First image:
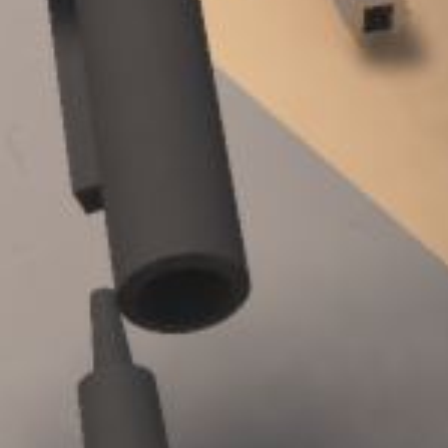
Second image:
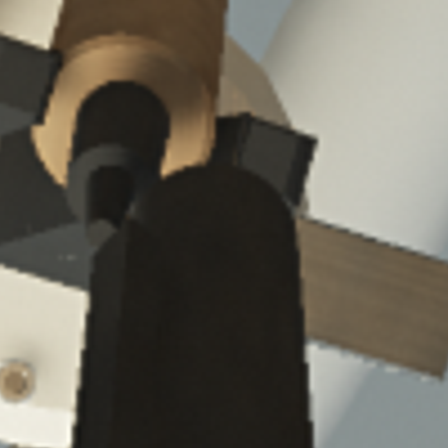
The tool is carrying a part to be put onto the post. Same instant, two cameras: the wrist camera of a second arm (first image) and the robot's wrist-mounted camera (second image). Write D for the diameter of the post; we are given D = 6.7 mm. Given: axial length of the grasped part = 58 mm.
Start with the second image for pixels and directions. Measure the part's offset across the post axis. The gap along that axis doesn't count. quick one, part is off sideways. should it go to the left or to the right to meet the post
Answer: to the left
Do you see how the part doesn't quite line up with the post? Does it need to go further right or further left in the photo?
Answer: It needs to go further left.
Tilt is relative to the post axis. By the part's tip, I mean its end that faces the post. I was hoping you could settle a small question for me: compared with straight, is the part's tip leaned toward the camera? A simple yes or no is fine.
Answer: No
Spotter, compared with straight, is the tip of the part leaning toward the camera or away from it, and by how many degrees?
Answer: Away from the camera, 2.0°
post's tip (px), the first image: [102, 294]
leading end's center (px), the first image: [184, 297]
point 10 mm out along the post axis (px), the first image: [86, 189]
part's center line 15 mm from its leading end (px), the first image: [160, 148]
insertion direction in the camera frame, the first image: [0.14, 0.91, -0.39]
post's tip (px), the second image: [101, 235]
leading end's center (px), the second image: [211, 243]
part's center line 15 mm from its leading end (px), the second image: [211, 334]
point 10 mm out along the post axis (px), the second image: [89, 298]
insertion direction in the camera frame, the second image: [0.04, -0.47, 0.88]
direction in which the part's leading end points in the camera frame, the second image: [0.00, -0.44, 0.90]
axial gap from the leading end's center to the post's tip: 0 mm
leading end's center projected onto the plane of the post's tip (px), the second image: [212, 241]
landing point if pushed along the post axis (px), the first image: [184, 300]
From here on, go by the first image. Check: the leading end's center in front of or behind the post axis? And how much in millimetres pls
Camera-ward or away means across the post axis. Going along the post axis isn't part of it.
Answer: behind, 3 mm
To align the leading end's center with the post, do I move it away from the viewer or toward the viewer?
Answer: toward
